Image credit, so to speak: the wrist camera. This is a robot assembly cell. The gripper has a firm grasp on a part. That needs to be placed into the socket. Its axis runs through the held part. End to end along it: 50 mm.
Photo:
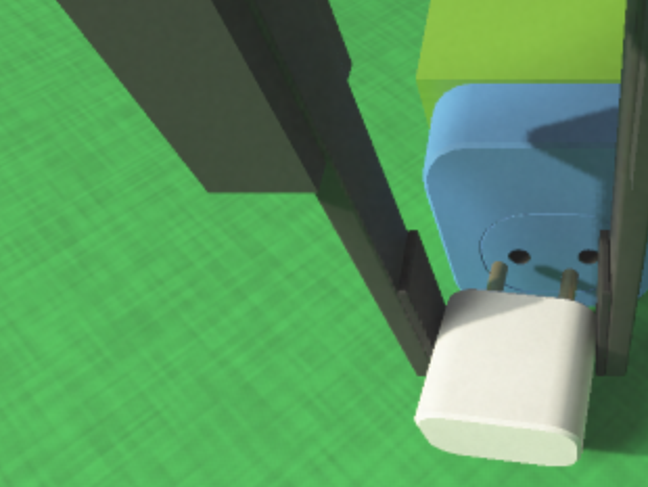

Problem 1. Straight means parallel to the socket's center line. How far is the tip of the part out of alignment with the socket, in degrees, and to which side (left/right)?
7 degrees, right

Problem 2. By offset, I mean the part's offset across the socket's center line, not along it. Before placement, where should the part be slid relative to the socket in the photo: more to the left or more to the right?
It should be slid more to the right.
